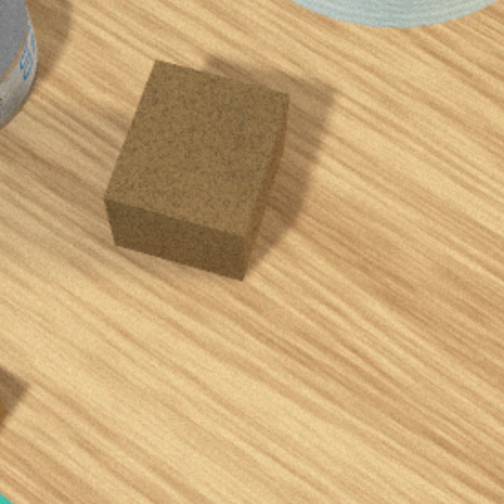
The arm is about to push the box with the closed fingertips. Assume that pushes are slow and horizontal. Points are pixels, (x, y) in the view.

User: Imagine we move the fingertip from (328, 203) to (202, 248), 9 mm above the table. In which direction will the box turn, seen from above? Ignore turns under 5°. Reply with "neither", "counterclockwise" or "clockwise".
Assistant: clockwise
